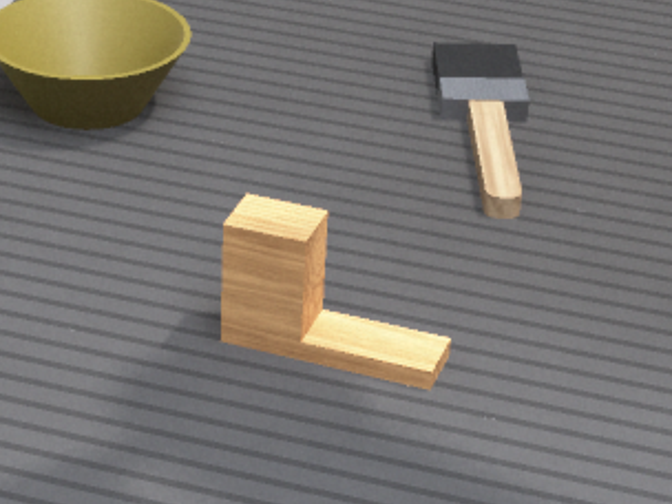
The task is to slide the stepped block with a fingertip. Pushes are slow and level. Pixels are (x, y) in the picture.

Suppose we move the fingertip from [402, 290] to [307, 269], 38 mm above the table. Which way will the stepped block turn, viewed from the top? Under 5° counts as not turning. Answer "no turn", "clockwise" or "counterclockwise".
no turn

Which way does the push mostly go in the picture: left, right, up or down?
left
